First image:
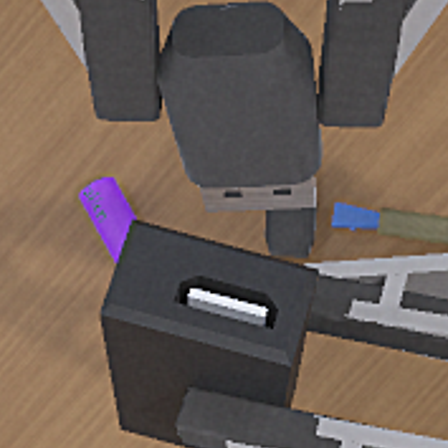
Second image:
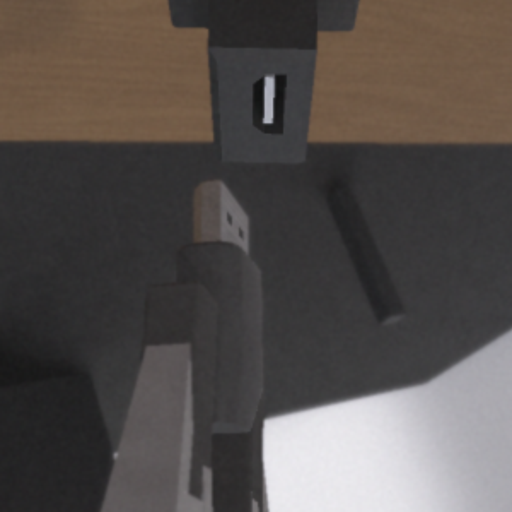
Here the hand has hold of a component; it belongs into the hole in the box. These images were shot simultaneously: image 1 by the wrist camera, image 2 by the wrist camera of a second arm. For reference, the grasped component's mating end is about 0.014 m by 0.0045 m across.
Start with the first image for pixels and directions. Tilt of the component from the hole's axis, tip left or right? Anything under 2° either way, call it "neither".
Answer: Right

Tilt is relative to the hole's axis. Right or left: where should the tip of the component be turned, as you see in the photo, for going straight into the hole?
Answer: left

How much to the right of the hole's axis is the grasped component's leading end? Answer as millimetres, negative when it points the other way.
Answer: 3.5

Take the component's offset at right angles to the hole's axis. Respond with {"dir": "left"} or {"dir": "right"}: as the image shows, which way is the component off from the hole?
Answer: {"dir": "right"}

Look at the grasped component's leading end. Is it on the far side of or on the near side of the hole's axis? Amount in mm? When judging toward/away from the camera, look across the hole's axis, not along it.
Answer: 6.1 mm to the far side

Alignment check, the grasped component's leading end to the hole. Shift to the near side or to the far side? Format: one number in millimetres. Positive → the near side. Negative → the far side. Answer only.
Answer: 6.1

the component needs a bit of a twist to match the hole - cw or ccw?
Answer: cw

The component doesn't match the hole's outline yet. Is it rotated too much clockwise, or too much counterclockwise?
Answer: It's rotated too much counterclockwise.
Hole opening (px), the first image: (228, 299)
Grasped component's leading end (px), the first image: (261, 195)
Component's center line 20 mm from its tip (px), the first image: (242, 101)
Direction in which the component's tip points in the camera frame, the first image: [0.10, 0.28, 0.95]
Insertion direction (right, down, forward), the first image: [-0.05, 0.27, 0.96]
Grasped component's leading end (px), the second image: (220, 199)
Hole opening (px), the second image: (268, 105)
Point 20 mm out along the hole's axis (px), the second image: (266, 219)
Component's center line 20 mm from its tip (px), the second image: (220, 337)
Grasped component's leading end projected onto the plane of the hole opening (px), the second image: (224, 95)
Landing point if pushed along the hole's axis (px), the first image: (255, 262)
